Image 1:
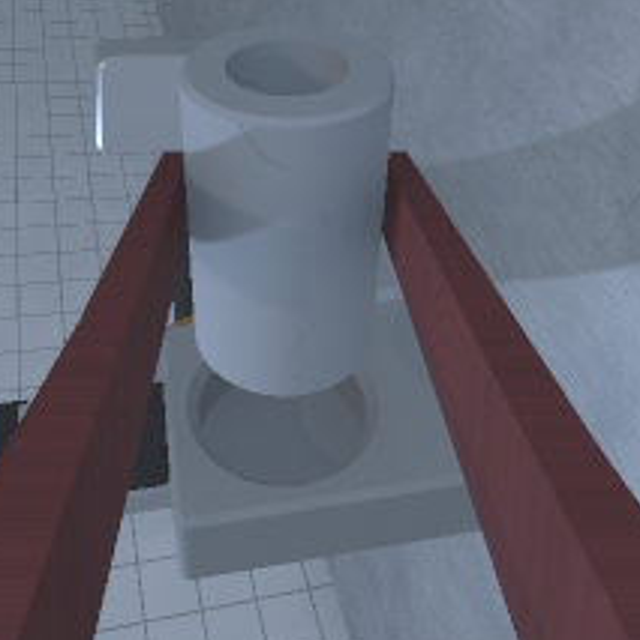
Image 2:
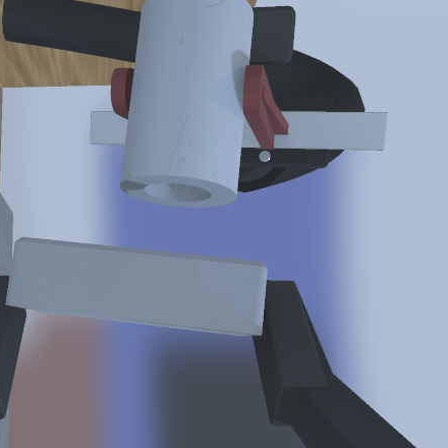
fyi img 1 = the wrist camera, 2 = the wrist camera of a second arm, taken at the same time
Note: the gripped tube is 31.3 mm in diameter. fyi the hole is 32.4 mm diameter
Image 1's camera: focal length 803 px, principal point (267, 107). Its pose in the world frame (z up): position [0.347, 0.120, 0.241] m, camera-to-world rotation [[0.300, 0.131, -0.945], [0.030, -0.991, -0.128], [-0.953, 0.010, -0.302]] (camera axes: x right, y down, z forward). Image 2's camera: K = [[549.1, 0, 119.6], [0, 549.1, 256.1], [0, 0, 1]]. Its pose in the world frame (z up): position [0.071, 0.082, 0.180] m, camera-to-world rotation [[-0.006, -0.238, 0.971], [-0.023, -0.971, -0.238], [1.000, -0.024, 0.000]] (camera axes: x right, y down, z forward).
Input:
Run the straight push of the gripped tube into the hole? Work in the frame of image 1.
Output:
Yes. It's lined up and straight, so slide it straight in.
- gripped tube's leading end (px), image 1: (283, 324)
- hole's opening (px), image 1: (282, 399)
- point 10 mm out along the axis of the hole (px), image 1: (282, 362)
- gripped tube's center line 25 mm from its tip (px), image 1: (284, 212)
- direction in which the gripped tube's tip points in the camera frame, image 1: [0.00, 0.86, 0.50]
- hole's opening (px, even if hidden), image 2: (169, 264)
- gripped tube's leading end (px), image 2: (177, 192)
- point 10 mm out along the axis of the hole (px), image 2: (173, 227)
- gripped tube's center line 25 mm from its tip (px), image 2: (187, 104)
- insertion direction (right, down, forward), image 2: [-0.12, 0.98, -0.13]
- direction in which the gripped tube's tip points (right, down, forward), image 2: [-0.12, 0.98, -0.13]
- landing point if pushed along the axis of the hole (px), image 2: (169, 264)
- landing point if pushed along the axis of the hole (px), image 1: (282, 399)
